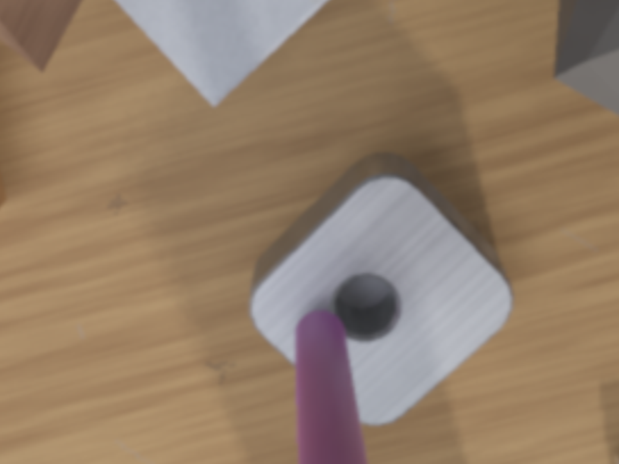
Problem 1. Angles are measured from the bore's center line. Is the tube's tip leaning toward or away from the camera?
It's leaning away from the camera.
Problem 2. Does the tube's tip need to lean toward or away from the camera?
It needs to lean toward the camera.
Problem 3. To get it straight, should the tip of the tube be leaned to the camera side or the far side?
Lean it 5° to the camera side.
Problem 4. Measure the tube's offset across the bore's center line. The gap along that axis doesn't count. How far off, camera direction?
3.1 mm too far from the camera.
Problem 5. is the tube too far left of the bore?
yes
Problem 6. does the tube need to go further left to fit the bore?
no
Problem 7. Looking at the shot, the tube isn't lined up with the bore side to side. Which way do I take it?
Right
